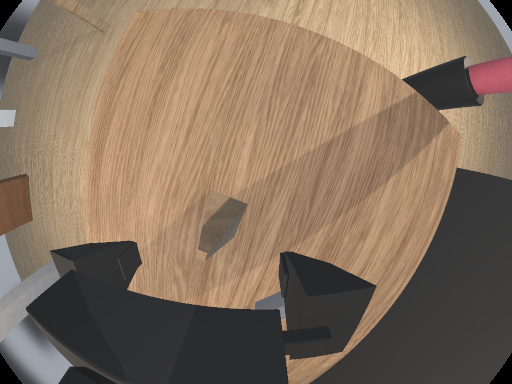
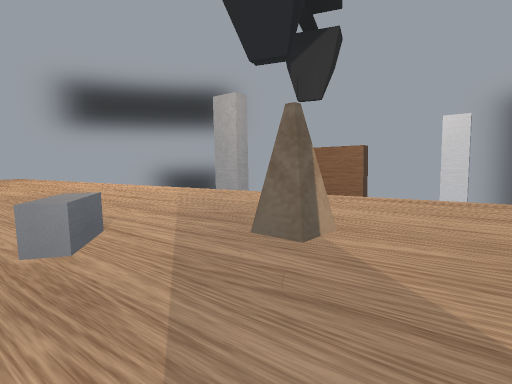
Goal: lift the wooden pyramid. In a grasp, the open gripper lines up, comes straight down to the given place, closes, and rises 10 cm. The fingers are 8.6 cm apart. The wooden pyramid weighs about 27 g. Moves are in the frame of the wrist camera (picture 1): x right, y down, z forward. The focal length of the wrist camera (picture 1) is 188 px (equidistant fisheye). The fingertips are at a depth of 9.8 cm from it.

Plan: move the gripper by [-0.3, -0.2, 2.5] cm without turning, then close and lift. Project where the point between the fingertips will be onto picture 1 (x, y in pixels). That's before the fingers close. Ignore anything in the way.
[207, 246]

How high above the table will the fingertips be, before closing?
6.1 cm

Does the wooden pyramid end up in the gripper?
Yes
